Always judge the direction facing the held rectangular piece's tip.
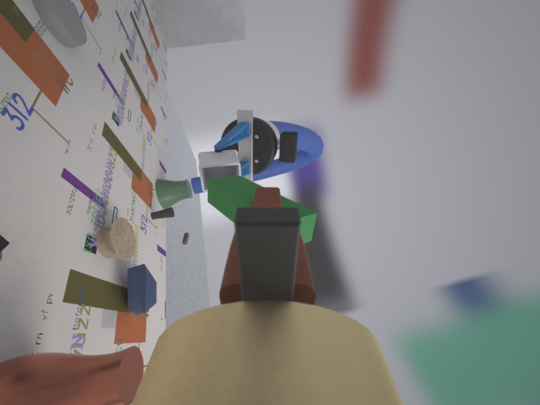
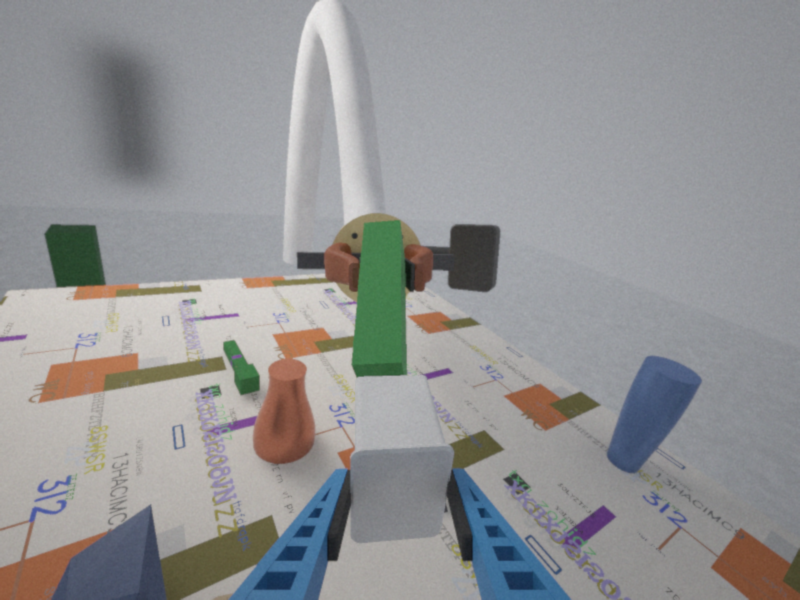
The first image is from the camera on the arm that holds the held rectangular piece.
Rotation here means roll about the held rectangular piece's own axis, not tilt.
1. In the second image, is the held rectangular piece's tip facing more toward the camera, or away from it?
toward
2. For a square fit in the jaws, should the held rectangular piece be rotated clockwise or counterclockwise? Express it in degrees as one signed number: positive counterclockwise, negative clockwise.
-11
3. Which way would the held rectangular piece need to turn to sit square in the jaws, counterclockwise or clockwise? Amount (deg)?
clockwise, 11°
